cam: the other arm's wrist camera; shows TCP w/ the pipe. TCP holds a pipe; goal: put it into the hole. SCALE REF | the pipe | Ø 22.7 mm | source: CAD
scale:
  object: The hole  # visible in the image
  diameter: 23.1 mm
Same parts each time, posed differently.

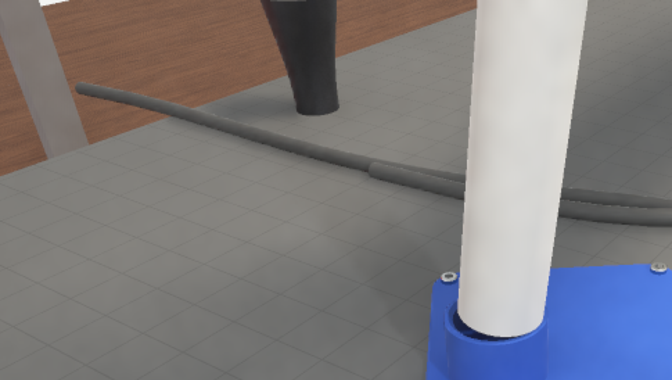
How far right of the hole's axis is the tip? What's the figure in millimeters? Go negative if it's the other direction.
+1.3

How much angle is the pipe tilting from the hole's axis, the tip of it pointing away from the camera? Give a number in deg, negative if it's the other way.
+2

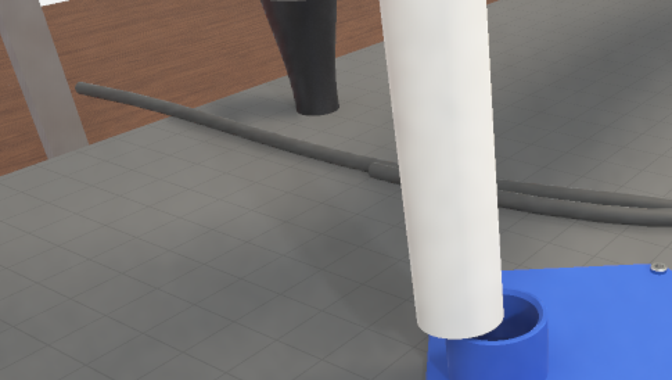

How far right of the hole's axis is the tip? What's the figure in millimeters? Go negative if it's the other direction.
-9.3

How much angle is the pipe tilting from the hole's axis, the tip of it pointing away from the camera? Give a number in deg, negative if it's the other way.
-5

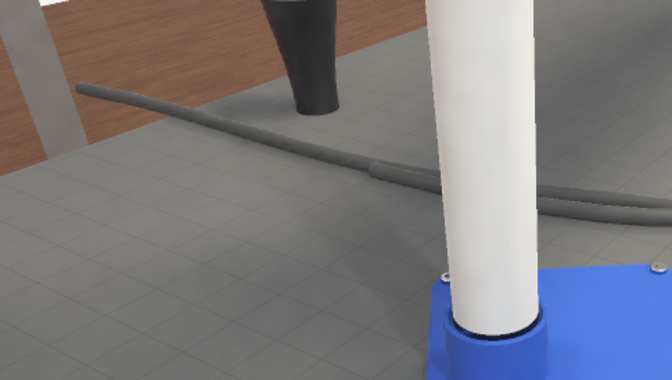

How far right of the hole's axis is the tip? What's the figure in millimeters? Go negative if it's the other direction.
0.0

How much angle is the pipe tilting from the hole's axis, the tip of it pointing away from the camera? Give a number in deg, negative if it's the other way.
0

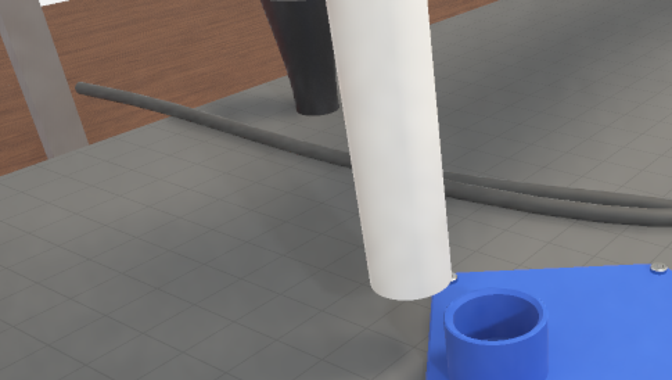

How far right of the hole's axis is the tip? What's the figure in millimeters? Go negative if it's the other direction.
-22.0

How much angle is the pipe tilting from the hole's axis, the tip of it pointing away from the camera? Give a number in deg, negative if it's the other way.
0

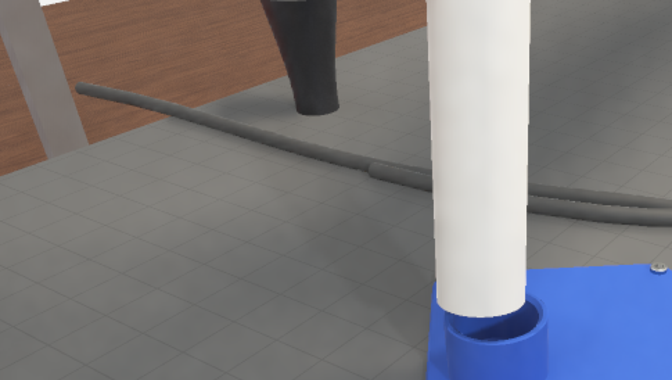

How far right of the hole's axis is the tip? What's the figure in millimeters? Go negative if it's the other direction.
-3.6

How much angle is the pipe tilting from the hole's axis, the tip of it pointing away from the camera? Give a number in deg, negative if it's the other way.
-9
